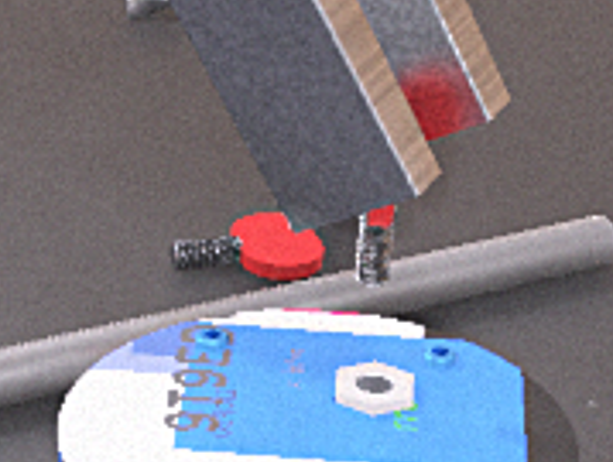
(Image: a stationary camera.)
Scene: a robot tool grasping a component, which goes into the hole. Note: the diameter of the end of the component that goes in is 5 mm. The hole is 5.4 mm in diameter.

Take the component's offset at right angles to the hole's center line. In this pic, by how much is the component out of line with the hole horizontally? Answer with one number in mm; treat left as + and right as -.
+1.5 mm
